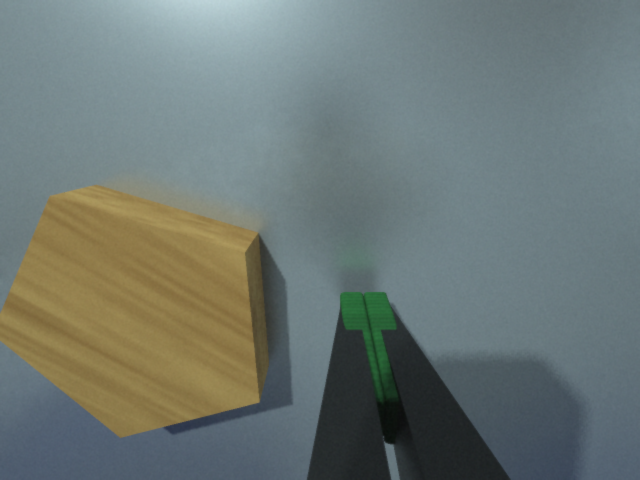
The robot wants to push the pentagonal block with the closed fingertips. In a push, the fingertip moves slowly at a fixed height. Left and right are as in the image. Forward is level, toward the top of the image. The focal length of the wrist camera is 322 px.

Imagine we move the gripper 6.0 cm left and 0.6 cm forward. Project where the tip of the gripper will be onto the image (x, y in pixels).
(166, 287)

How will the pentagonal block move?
It slides, and turns counterclockwise by about 10° (seen from above).
